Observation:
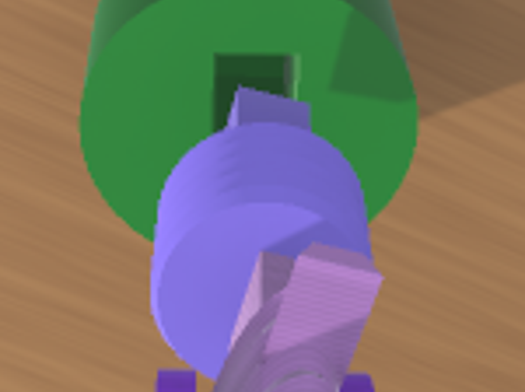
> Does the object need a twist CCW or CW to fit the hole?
It needs a 14° twist CCW.
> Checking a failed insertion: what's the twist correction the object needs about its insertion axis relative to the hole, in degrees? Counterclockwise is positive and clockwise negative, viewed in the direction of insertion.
14°
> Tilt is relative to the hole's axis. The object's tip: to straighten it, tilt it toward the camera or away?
Toward, by 3°.
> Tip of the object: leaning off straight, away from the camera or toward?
Away
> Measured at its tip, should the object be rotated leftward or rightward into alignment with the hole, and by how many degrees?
Leftward, 2°
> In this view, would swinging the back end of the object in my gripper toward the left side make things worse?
Yes
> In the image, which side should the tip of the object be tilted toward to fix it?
Left
